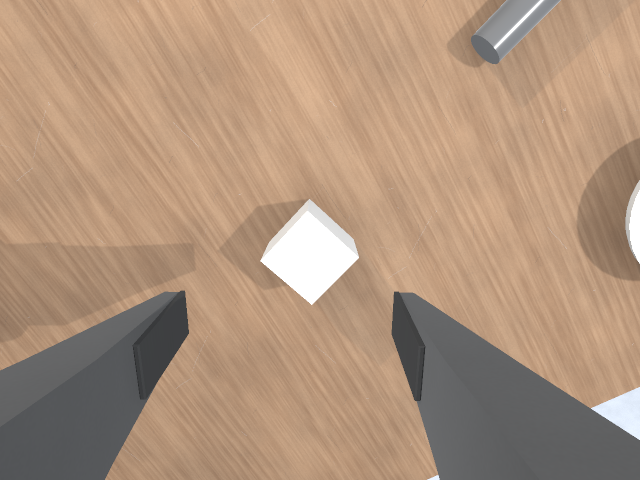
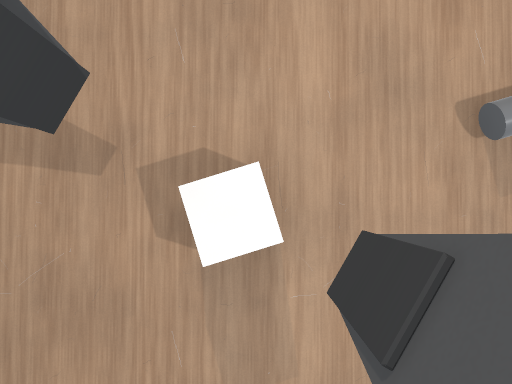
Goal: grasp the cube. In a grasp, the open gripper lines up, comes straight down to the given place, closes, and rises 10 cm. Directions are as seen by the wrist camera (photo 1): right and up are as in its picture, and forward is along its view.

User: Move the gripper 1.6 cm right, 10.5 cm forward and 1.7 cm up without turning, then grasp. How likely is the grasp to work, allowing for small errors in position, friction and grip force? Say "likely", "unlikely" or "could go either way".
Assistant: unlikely

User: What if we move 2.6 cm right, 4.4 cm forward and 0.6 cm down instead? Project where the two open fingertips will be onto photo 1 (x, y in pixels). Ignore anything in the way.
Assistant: [278, 307] and [432, 307]

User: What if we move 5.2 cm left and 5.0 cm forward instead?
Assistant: [110, 292] and [258, 292]
